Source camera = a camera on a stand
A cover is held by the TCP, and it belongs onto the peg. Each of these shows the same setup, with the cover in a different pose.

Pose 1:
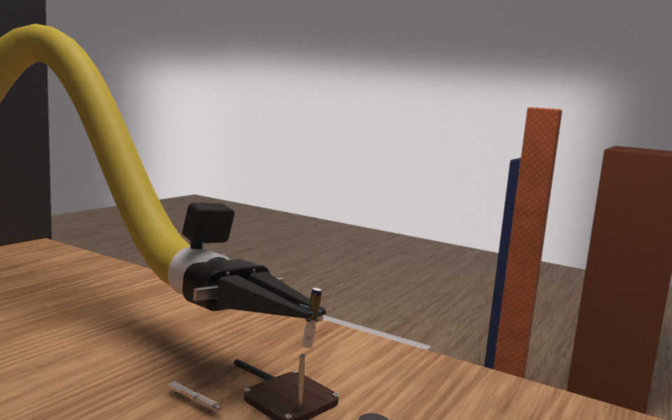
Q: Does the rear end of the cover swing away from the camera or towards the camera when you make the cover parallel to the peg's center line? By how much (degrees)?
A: 3.6° towards
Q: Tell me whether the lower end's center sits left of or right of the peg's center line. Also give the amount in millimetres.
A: 4 mm right
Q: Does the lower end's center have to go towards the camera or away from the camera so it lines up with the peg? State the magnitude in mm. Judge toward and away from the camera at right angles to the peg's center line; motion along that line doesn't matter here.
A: 1 mm towards
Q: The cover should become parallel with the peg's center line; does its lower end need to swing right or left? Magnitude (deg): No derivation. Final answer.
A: 6.2° right
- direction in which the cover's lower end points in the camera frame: [-0.17, 0.98, 0.12]
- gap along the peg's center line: 8 mm

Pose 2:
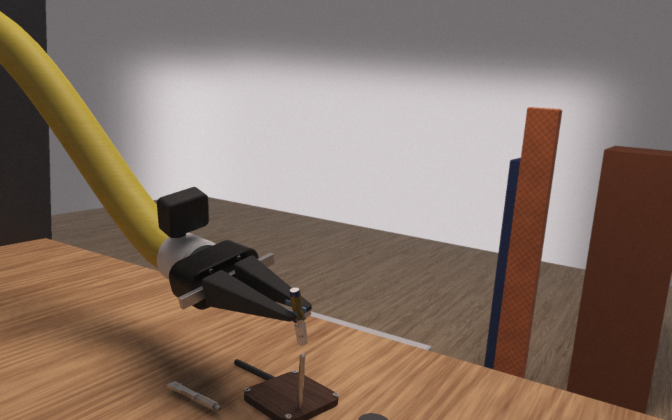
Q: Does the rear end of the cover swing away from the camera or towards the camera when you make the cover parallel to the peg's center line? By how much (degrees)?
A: 10.3° away
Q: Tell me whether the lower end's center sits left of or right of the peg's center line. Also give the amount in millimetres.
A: 1 mm left
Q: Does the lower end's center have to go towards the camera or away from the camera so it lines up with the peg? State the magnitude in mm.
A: 8 mm away
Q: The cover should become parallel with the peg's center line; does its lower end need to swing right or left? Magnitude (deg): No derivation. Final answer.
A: 10.6° left
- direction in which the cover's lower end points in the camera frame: [0.11, 0.92, 0.36]
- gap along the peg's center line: 16 mm

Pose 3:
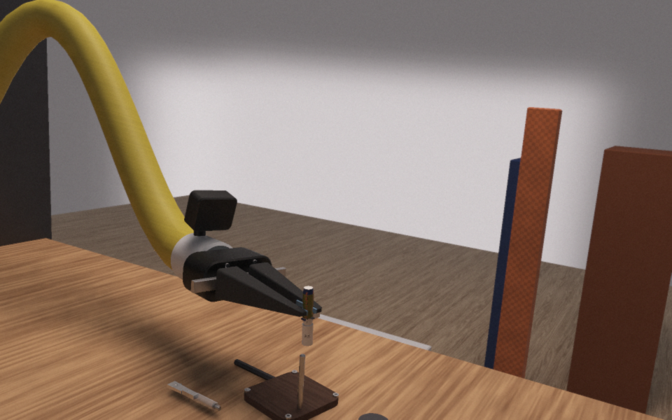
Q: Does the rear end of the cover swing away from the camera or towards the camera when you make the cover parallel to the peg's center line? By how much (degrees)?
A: 2.2° away
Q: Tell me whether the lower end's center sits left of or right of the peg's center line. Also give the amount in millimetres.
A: 4 mm right
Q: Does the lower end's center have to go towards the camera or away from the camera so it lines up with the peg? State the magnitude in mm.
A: 3 mm away
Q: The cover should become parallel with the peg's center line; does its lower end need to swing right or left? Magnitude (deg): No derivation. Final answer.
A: 2.3° left
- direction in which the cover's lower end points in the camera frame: [-0.03, 0.97, 0.23]
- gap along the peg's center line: 12 mm

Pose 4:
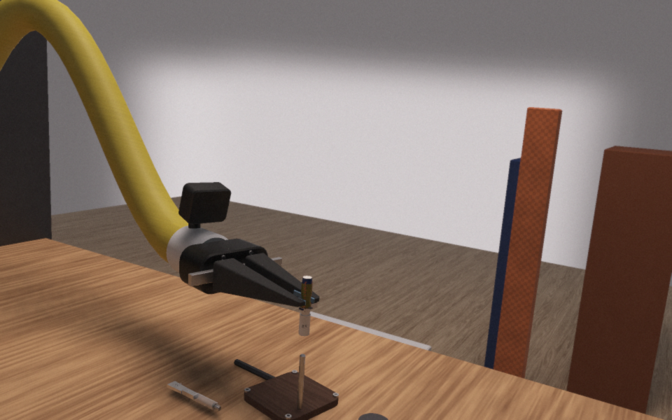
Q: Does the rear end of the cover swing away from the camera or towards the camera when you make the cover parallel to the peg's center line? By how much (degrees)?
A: 0.0°
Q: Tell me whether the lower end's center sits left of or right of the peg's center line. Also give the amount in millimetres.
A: 0 mm
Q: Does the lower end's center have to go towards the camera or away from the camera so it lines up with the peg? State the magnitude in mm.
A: 0 mm
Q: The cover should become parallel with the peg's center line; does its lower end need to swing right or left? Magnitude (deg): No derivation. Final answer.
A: 0.0°
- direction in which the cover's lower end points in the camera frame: [-0.07, 0.98, 0.19]
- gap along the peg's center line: 20 mm
